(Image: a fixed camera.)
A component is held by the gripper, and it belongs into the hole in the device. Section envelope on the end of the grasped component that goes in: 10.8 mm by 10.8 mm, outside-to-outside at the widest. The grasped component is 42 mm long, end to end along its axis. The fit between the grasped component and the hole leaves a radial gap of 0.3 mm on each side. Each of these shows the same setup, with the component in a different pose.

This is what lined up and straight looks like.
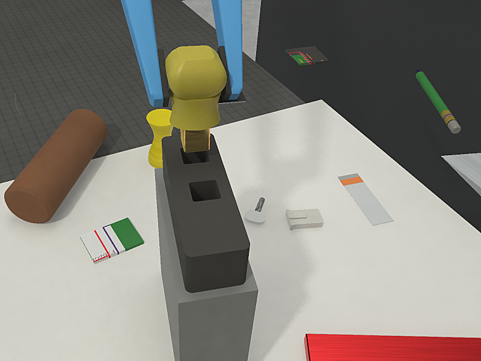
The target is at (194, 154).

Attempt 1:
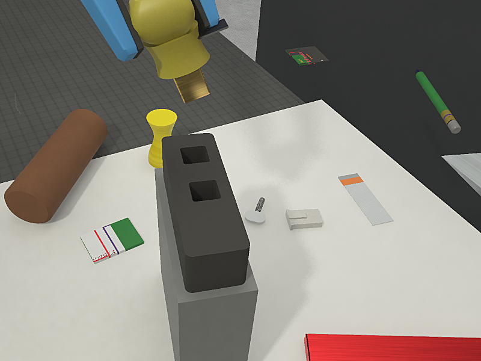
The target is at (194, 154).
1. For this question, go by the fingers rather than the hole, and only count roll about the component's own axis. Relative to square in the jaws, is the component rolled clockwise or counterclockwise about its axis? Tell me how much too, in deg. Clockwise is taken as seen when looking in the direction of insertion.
Clockwise, 22.2°
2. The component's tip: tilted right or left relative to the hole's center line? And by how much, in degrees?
Right, 20.3°
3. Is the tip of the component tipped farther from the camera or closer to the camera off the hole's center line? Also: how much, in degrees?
Farther, 2.1°
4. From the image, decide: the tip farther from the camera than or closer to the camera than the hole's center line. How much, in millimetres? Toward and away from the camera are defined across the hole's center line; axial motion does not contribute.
0.0 mm

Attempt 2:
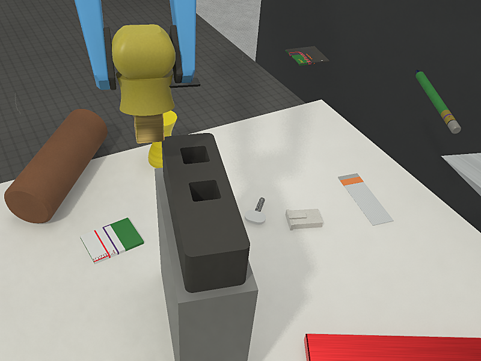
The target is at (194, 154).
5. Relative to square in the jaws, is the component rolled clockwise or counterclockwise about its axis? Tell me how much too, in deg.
0.0°
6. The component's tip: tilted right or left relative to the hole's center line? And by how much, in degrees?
Right, 0.8°
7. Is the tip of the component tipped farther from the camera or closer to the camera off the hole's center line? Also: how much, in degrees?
Closer, 8.6°
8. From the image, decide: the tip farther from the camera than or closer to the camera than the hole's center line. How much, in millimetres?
Closer, 6.7 mm

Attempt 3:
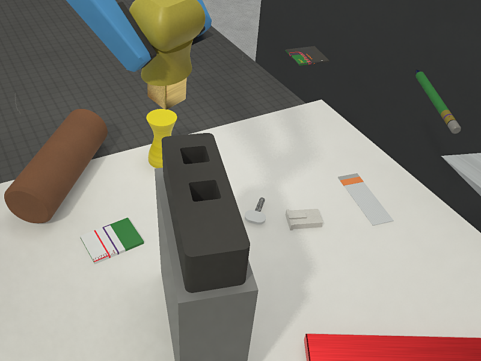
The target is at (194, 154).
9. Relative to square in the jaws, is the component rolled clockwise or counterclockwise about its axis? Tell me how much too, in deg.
Clockwise, 3.6°
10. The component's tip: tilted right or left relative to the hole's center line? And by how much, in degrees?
Left, 2.3°
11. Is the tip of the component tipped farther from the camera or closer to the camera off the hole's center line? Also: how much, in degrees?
Farther, 7.5°
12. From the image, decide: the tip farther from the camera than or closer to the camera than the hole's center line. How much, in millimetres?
Closer, 1.7 mm

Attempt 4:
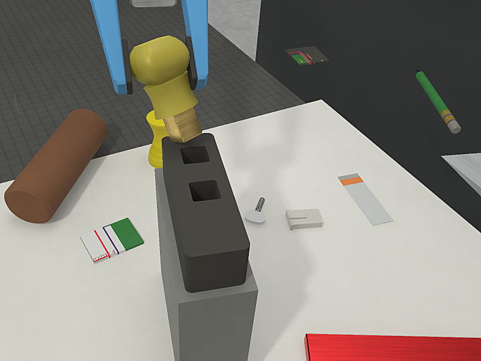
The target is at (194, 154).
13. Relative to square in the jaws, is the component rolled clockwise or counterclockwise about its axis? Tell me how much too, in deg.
Counterclockwise, 26.5°
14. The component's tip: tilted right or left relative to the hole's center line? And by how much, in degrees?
Right, 19.3°
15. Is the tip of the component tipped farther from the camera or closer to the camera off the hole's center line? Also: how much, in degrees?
Closer, 20.2°
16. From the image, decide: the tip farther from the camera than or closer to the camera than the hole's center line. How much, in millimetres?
Farther, 5.7 mm

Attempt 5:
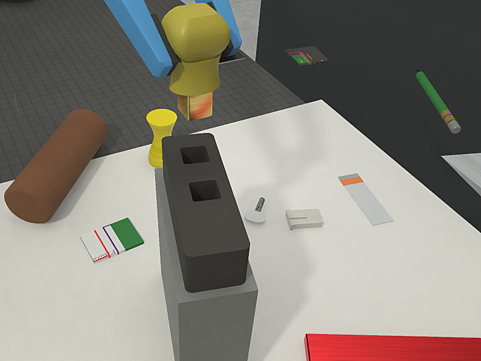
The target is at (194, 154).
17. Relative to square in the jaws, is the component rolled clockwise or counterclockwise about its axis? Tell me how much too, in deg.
Clockwise, 6.6°
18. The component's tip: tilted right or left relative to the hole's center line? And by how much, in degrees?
0.0°
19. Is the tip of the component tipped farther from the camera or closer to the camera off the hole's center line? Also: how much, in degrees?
0.0°
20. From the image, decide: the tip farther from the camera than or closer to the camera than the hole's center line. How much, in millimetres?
Farther, 1.7 mm

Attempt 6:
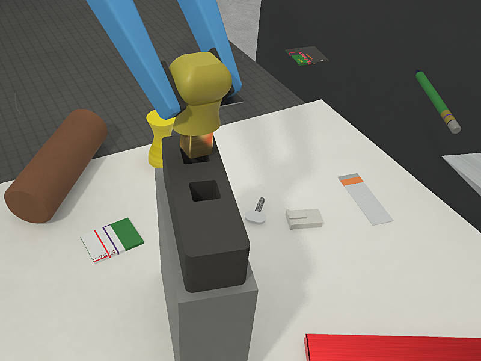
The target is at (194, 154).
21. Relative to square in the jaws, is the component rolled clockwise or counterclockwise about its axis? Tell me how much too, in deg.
Clockwise, 10.5°
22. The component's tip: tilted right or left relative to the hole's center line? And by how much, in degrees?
Left, 2.2°
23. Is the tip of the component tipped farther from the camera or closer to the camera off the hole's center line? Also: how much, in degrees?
Closer, 2.8°
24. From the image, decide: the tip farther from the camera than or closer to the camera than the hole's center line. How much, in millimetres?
Farther, 1.5 mm

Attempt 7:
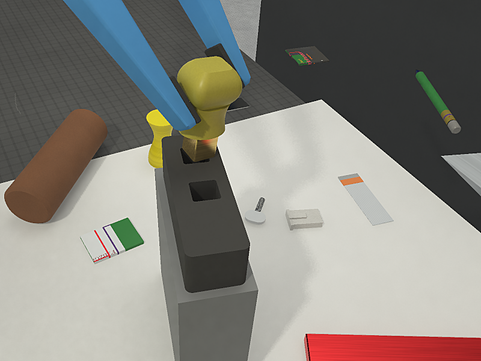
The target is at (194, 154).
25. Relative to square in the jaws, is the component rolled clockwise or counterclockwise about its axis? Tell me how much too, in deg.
Clockwise, 16.6°
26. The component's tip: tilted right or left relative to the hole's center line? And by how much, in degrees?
Left, 6.8°
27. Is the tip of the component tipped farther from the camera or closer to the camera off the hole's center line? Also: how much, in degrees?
Closer, 0.9°
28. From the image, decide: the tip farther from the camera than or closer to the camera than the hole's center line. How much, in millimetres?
Farther, 0.4 mm
